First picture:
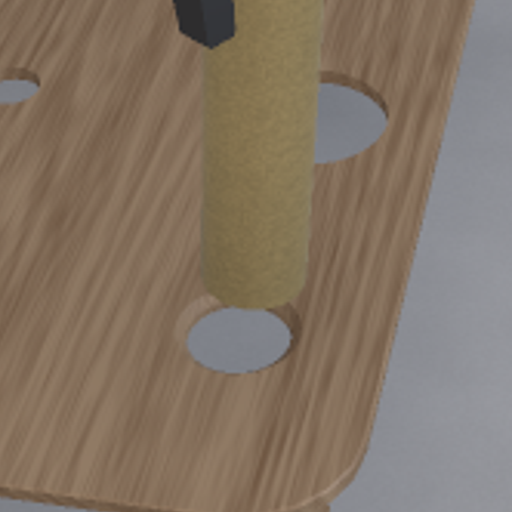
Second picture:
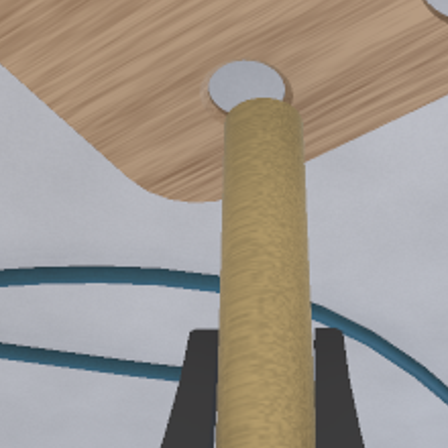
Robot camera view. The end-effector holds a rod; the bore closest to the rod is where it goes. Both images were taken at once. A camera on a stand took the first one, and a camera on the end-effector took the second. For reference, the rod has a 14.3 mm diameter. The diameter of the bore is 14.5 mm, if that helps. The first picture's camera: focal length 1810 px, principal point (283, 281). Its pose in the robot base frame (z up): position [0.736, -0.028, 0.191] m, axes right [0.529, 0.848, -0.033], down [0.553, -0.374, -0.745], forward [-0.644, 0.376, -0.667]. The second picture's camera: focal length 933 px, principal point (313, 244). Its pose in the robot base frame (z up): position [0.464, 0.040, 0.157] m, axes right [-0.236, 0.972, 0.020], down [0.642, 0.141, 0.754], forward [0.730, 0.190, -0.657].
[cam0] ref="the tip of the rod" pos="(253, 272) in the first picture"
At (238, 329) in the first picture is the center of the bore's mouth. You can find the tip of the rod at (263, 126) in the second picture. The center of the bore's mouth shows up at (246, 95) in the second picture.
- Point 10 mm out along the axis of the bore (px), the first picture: (234, 275)
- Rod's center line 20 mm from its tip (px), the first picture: (257, 159)
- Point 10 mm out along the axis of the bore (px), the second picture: (245, 131)
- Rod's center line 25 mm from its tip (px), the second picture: (264, 235)
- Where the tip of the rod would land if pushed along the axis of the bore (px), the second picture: (264, 96)
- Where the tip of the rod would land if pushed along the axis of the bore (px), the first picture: (256, 317)
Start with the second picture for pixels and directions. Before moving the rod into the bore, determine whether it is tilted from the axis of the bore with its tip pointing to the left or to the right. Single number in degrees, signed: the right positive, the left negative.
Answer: -1
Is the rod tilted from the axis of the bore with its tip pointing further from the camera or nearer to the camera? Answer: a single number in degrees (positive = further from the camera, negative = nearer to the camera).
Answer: -4
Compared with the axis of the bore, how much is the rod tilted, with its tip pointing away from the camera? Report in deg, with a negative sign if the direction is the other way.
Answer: -4
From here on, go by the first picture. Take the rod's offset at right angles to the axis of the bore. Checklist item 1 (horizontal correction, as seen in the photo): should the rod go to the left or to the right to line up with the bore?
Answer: Left
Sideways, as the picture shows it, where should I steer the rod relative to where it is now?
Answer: Further left
